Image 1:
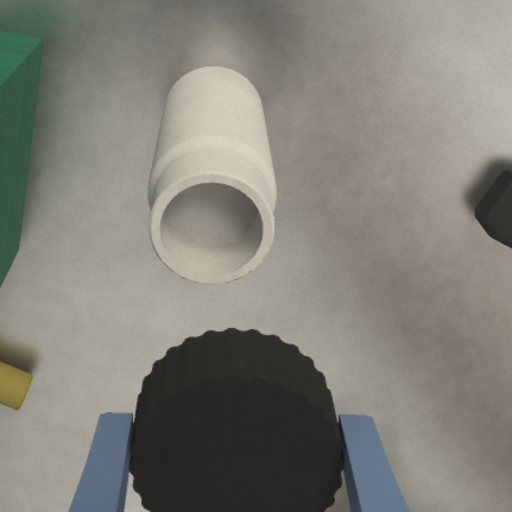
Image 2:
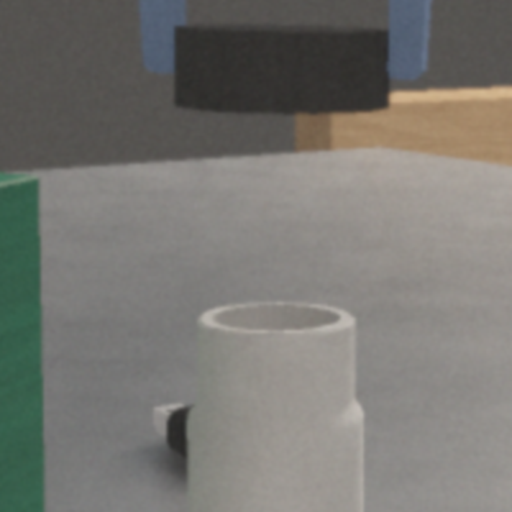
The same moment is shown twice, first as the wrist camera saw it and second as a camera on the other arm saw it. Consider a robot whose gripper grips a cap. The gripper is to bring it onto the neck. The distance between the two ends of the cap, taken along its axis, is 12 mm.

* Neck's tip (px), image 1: [211, 230]
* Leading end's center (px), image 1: [234, 413]
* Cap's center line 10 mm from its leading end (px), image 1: [236, 457]
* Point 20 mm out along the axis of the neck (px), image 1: [210, 281]
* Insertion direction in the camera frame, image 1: [0.02, -0.29, 0.96]
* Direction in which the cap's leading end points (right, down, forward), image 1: [0.02, -0.28, 0.96]
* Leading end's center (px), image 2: [282, 105]
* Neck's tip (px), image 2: [276, 317]
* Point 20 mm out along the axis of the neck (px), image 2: [276, 198]
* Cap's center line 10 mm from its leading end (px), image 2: [283, 40]
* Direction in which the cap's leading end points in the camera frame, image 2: [-0.02, 0.99, 0.14]
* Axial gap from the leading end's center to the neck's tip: 36 mm
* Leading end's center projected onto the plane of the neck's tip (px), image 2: [282, 337]
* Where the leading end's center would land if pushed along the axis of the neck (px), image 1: [231, 294]

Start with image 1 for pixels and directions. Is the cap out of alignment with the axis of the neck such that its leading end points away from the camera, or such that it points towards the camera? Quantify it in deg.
Away, 0.2 deg

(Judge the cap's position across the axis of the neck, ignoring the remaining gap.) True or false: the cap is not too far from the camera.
False

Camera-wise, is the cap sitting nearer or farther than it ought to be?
farther

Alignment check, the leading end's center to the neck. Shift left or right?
Left

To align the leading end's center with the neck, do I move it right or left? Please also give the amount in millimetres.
Left, 4 mm

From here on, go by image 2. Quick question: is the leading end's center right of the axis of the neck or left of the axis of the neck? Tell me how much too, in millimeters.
Right, 1 mm
